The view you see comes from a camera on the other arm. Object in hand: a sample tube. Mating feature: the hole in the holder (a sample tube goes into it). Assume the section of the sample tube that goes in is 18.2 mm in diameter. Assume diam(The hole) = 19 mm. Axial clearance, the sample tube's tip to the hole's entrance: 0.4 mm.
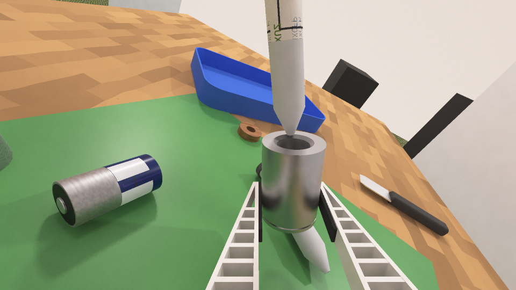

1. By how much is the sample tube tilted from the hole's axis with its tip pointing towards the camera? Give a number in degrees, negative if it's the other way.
+1
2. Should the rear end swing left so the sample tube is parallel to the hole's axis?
no
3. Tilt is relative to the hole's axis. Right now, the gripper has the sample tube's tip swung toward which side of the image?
Right
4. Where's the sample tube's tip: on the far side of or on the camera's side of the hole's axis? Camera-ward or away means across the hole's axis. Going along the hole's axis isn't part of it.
far side
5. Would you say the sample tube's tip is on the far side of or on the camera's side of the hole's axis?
far side
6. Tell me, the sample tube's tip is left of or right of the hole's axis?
left
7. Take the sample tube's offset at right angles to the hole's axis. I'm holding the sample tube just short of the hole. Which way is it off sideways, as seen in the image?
Left.
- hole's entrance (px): (293, 141)
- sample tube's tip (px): (290, 134)
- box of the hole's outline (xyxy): [276, 135, 310, 148]
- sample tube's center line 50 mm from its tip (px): (285, 44)
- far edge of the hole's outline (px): (294, 135)
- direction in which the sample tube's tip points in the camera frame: [0.10, 0.93, 0.36]
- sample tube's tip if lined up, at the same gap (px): (293, 140)
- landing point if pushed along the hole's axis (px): (290, 134)
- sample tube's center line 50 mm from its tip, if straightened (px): (296, 43)
